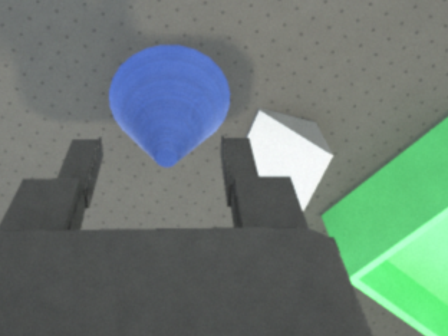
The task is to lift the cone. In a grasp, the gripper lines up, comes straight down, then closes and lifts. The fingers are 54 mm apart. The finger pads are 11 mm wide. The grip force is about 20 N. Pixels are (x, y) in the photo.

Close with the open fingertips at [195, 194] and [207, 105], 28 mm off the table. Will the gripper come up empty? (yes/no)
yes
